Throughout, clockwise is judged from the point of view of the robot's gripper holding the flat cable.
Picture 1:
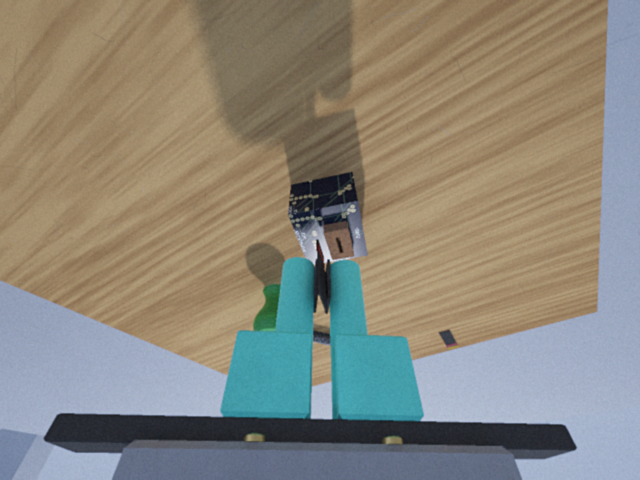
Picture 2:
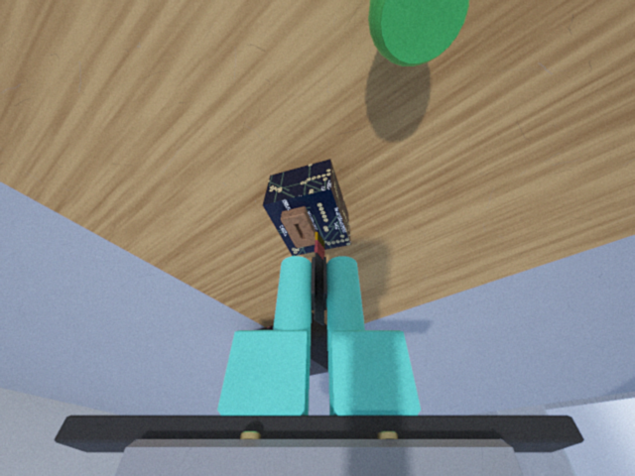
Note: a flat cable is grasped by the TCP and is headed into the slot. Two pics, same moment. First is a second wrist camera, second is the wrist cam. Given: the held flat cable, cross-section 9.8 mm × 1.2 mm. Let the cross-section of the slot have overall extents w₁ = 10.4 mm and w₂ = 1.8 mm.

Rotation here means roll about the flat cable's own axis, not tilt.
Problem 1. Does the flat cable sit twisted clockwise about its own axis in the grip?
no
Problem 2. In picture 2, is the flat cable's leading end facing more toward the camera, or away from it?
away
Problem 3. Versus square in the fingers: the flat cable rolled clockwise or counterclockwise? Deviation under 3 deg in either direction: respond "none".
counterclockwise
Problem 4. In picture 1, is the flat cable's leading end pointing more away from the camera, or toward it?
away
